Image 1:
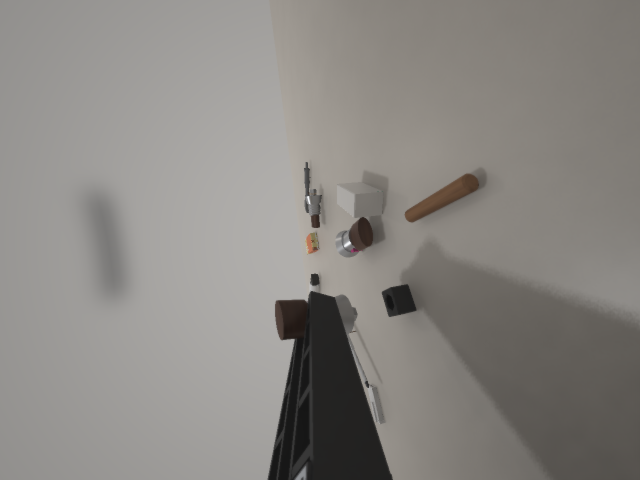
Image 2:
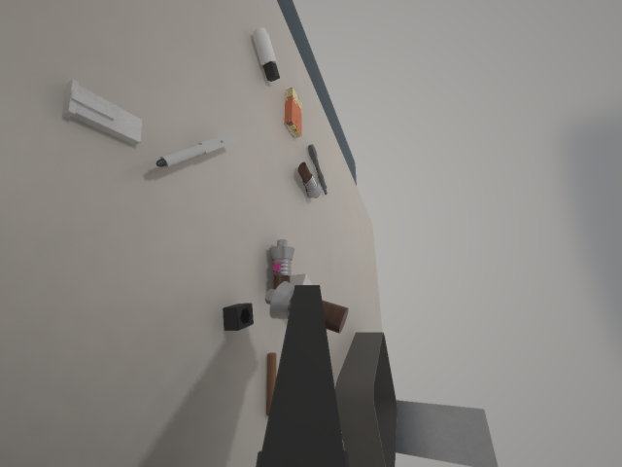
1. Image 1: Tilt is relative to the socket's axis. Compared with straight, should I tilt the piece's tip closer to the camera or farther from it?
Closer to the camera.
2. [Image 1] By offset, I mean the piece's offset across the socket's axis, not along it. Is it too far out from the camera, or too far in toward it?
Too far out from the camera, 12.0 mm.
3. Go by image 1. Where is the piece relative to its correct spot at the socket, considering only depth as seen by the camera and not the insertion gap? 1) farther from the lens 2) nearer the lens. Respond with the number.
1
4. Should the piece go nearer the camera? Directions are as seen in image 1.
Yes
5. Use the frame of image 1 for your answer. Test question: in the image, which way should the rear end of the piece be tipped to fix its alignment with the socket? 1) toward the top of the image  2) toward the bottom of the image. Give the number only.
2
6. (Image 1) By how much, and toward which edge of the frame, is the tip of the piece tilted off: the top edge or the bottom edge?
5.7° toward the bottom edge
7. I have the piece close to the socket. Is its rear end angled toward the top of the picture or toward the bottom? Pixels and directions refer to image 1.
Top
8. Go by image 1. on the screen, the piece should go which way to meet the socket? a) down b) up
b
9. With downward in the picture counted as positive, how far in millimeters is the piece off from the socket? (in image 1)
+2.2 mm
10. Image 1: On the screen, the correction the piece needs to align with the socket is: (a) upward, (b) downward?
(a) upward
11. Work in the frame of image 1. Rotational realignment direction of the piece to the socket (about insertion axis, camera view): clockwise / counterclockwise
clockwise
